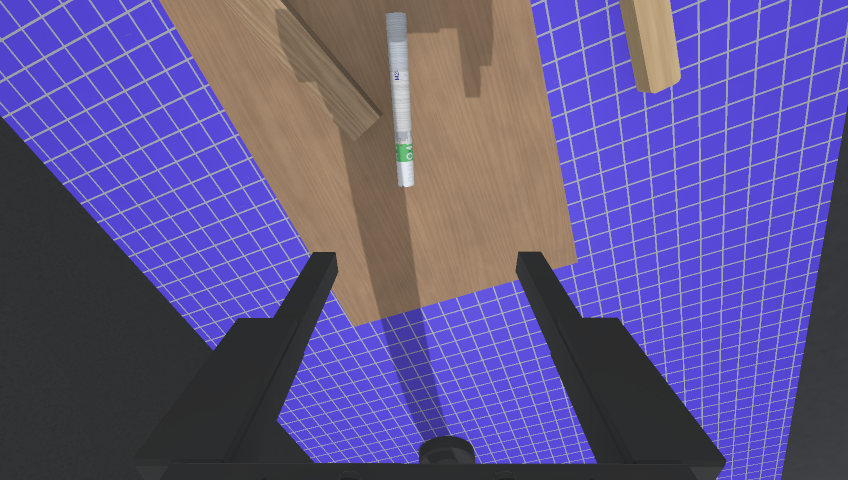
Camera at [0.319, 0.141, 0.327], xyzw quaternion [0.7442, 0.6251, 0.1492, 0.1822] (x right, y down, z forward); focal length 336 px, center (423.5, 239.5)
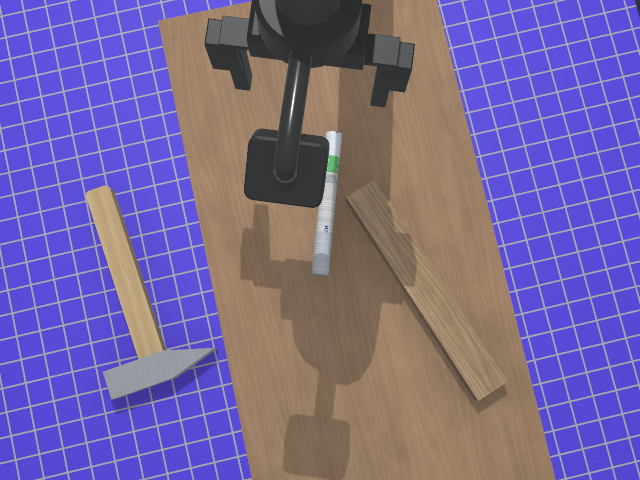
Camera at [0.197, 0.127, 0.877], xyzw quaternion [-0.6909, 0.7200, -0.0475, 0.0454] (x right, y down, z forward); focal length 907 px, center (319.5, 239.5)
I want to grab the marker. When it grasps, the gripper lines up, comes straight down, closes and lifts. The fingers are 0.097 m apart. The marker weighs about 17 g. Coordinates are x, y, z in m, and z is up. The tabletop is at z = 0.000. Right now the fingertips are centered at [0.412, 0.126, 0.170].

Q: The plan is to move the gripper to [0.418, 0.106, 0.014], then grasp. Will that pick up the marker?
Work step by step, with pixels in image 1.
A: Open fingertips: [357, 187] and [457, 186]
Their height above the table: 0.014 m
Way in: clear.
The fingers overlap it by 0.002 m from their tips.
They meet a corner or a slope.
That's too steep for friction to hold.
Answer: No

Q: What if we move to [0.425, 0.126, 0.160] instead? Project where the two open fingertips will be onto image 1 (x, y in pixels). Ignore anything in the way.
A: [347, 271] and [513, 271]

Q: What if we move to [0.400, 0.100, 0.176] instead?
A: [280, 256] and [468, 255]

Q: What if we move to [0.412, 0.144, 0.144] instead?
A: [377, 234] and [537, 234]

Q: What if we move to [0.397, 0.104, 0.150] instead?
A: [302, 228] and [469, 227]
